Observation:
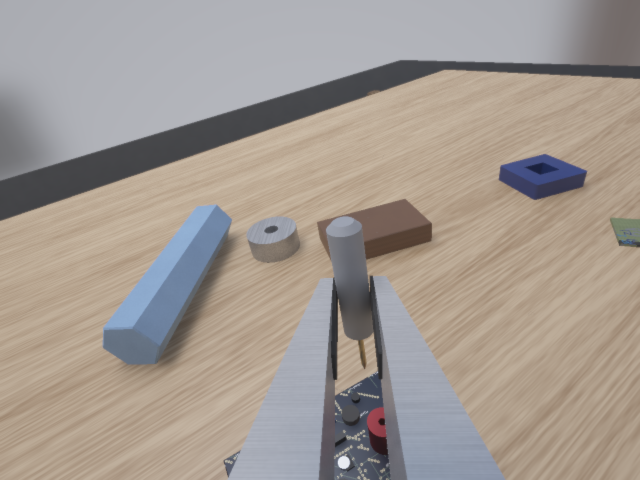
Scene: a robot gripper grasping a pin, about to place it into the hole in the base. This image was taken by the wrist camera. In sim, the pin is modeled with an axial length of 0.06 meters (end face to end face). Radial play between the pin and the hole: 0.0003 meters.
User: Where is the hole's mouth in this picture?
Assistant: x=382, y=421
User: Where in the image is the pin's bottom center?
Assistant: x=364, y=368
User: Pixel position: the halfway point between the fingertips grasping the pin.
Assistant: x=353, y=288
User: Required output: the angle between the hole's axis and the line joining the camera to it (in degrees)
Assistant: 29°
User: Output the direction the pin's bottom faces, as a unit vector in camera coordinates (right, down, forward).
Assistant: [0.16, 0.85, 0.50]
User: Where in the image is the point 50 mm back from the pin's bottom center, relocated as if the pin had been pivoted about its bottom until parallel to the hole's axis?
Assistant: x=350, y=258
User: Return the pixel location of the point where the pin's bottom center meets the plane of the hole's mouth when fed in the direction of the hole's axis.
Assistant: x=369, y=404
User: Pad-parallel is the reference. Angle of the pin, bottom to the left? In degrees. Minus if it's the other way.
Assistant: -5
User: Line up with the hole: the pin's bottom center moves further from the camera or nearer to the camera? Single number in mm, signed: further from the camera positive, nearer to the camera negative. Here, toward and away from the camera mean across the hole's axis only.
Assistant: -7.5
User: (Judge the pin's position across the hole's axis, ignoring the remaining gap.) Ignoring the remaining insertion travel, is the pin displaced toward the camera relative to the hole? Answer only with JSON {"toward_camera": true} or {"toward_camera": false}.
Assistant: {"toward_camera": false}
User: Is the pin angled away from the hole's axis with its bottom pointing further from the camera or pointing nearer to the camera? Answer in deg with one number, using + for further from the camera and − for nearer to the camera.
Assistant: -4
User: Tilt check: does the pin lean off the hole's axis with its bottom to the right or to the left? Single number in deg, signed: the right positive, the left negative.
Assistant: 1
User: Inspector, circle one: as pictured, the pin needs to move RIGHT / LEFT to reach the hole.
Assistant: Right
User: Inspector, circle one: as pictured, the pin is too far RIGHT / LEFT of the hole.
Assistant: Left
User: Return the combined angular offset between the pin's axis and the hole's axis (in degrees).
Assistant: 4°
